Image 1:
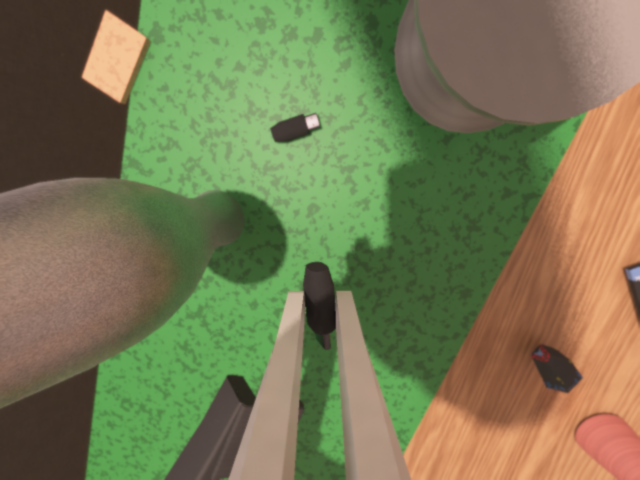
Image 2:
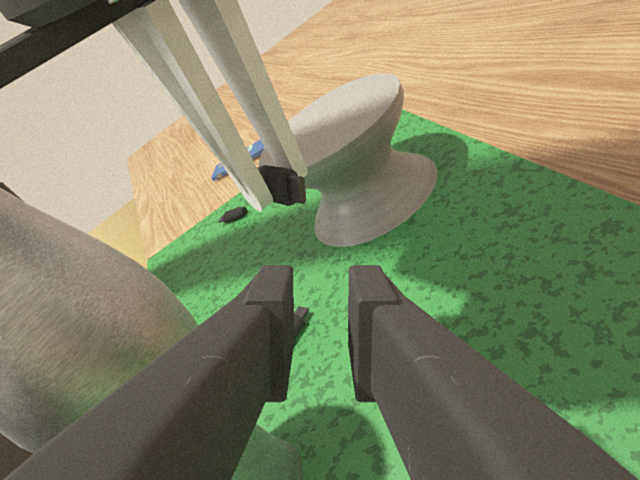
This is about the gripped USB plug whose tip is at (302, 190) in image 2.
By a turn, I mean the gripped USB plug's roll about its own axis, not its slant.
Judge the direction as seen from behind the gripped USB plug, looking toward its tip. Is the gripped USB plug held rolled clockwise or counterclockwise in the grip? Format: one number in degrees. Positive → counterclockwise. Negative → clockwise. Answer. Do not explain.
27
